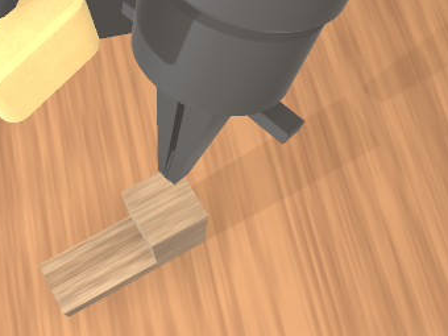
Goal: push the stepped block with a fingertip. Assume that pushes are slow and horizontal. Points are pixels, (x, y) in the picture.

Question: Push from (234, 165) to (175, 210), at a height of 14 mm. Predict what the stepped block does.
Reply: It slides along with almost no turn.
